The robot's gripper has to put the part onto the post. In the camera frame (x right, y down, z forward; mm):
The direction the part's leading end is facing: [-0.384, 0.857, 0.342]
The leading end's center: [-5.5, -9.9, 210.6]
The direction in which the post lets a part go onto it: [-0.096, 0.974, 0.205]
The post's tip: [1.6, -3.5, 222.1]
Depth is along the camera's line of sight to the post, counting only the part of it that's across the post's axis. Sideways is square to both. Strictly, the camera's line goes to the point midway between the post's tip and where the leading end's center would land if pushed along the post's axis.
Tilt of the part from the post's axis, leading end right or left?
left
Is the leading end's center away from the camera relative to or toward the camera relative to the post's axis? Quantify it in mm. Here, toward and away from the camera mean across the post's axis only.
toward, 10 mm
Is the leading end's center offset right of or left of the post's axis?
left
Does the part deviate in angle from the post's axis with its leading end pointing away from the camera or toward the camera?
away
